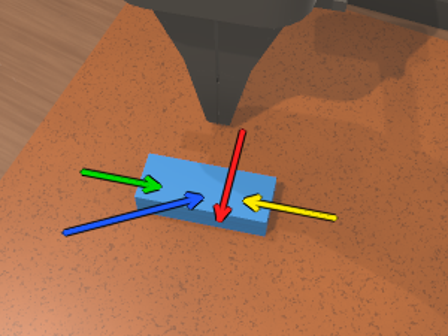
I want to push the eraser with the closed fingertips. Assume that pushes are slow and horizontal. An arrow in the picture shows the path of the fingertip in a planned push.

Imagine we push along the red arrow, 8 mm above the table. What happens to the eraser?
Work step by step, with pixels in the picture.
The push goes from [242, 131] to [219, 219].
In the picture, it goes mostly down.
The center of mass is at [206, 194].
The push's line passes right of the center of mass.
Pushing down, right of the center of mass, turns it clockwise.
Answer: It slides, and turns clockwise by about 35° (seen from above).
